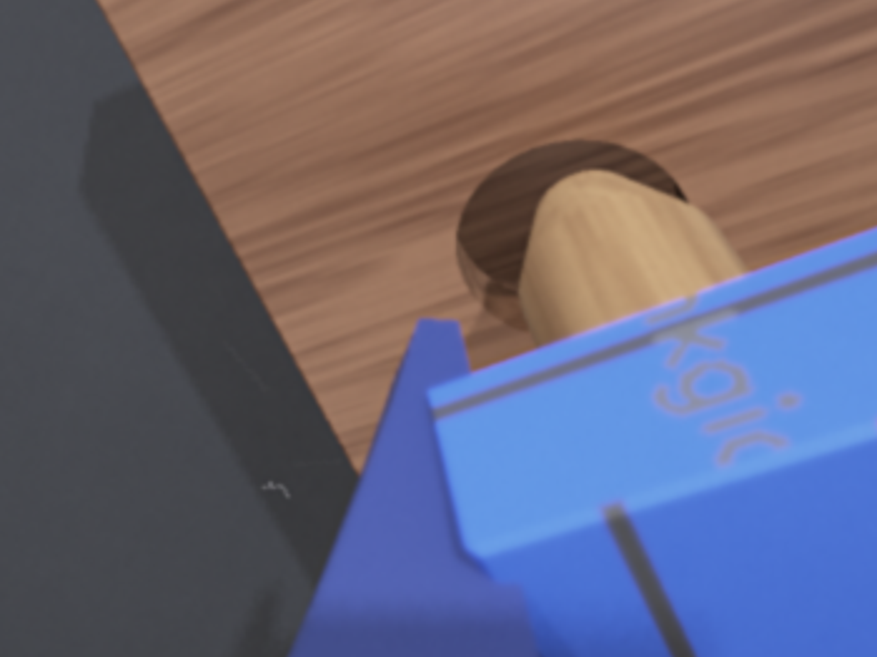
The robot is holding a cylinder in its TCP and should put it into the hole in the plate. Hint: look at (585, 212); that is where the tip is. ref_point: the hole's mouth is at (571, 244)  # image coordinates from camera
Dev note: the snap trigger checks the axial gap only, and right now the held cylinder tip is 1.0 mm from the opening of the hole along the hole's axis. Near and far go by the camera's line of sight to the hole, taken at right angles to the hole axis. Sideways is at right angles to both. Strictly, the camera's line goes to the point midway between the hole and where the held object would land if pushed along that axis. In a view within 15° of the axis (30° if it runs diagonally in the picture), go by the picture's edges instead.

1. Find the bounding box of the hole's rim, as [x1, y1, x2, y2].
[455, 139, 693, 339]
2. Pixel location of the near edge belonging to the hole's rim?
(540, 145)
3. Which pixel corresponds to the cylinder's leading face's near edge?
(575, 174)
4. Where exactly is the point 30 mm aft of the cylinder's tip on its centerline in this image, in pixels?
(735, 493)
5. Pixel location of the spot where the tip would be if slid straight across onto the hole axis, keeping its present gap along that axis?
(573, 249)
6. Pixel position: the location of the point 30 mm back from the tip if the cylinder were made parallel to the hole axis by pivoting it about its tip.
(661, 436)
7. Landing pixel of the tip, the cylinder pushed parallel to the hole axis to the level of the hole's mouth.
(583, 207)
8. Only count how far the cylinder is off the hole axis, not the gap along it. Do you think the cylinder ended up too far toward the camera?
Yes
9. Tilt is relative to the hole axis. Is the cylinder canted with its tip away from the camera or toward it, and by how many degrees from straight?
Tip toward the camera, 11°
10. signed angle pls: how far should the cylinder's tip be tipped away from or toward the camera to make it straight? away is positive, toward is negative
+11°
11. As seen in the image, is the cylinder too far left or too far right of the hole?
Too far right
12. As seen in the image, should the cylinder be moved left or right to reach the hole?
Left
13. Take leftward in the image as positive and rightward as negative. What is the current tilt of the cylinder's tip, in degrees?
6°
